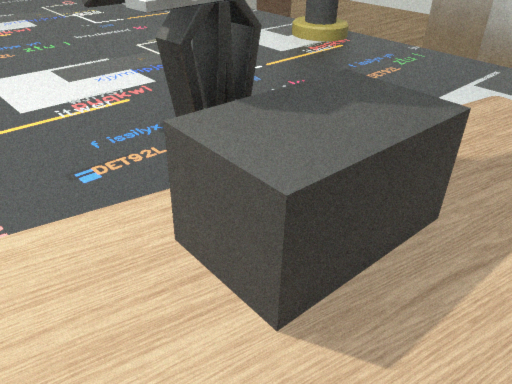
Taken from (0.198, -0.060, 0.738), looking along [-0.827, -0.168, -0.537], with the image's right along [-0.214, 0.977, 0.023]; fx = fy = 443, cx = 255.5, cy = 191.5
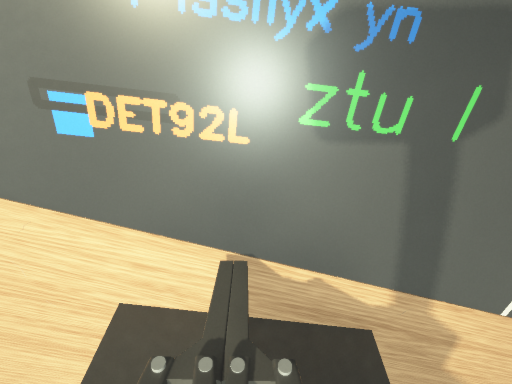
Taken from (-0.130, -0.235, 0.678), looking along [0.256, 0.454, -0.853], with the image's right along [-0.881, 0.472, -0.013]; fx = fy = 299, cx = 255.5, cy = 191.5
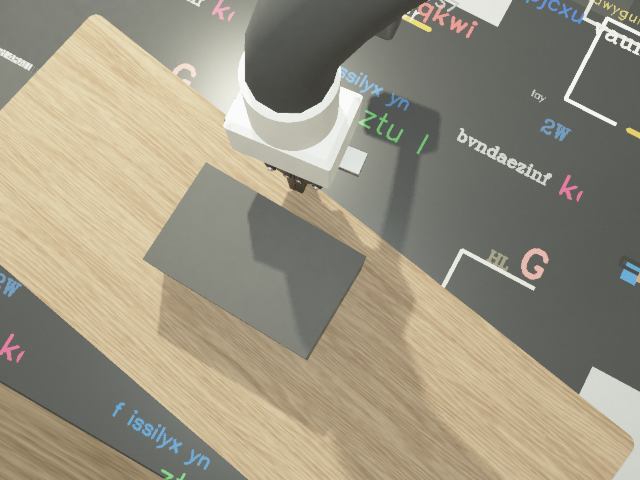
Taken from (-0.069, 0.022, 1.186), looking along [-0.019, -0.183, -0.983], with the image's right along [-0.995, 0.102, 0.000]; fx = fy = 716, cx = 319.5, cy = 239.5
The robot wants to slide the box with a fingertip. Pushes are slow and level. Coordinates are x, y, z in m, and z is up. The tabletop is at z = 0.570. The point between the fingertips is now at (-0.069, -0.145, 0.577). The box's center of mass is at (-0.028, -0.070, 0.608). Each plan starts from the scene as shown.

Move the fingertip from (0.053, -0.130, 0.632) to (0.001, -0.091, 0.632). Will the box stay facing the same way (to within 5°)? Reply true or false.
true

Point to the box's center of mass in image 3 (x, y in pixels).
(258, 265)

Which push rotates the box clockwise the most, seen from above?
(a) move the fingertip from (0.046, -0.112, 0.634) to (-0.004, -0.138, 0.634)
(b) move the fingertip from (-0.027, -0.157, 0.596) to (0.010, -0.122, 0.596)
(a)
